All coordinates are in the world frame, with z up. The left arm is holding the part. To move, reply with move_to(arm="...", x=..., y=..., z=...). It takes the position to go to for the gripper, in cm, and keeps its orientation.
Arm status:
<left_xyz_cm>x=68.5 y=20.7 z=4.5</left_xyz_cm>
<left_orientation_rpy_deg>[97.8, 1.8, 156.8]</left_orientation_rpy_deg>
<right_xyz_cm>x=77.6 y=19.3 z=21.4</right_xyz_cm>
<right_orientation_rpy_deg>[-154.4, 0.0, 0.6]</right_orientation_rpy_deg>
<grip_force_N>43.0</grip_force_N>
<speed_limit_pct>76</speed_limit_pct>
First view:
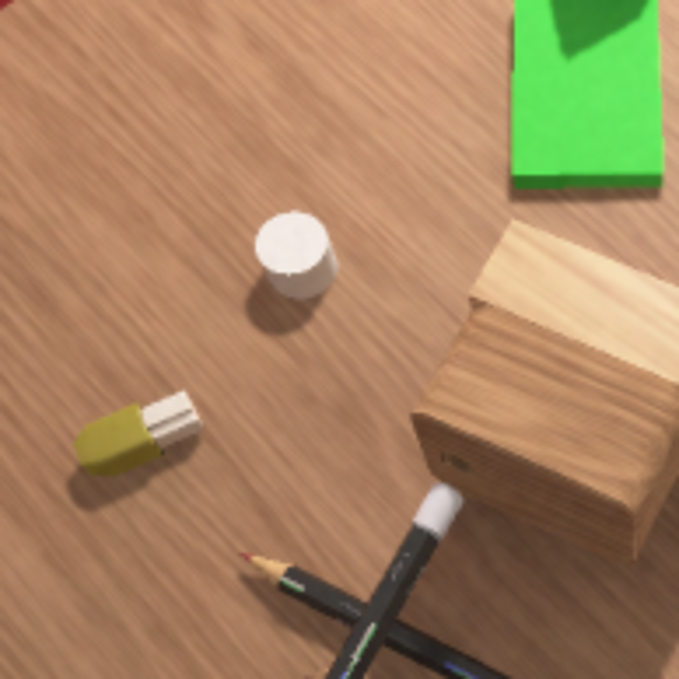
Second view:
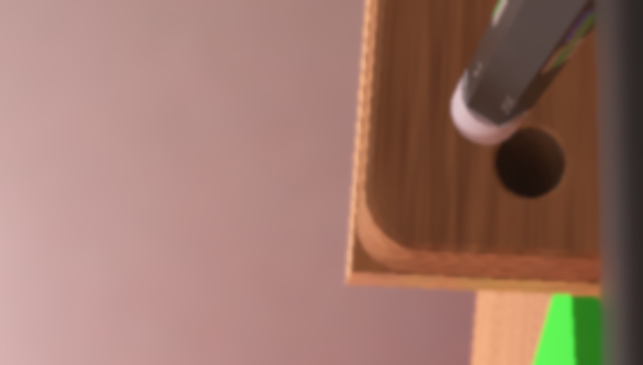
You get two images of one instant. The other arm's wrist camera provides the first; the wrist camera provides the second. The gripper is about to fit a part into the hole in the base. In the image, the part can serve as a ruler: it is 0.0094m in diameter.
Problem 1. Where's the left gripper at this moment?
x=68.5 y=20.7 z=4.5
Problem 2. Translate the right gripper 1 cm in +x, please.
move_to(arm="right", x=78.6, y=19.3, z=21.4)
